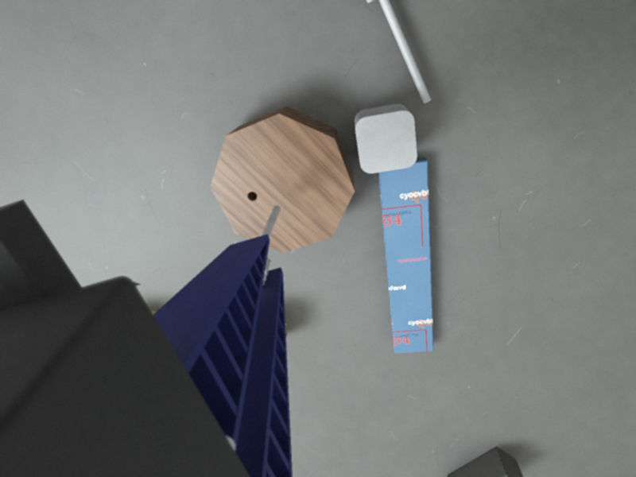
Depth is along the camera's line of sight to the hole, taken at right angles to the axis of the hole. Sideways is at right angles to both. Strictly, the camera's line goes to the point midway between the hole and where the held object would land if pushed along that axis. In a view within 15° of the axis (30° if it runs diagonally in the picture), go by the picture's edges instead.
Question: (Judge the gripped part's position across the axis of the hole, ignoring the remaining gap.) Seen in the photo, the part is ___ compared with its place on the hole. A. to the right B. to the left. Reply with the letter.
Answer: A
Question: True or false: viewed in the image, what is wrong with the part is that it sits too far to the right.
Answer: True
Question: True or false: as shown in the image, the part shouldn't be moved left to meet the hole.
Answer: False
